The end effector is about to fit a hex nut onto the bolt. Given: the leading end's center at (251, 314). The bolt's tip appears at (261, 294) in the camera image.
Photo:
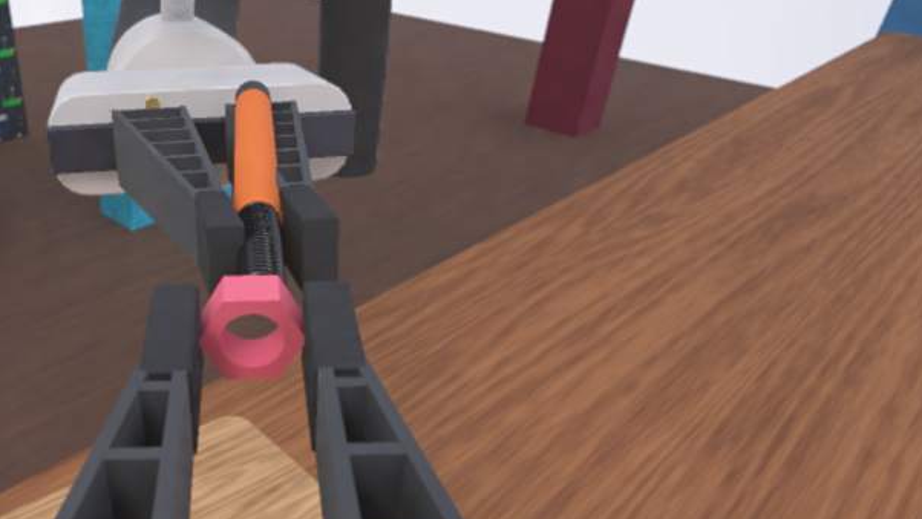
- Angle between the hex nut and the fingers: 0.0 degrees
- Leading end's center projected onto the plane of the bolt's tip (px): (250, 289)
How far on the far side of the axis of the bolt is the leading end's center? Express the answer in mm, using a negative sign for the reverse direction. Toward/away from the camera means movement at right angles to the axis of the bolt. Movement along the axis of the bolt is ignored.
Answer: -1.3
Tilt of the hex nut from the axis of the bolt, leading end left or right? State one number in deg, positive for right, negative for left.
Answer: 0.0
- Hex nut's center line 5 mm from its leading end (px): (251, 329)
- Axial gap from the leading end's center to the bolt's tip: 8.7 mm
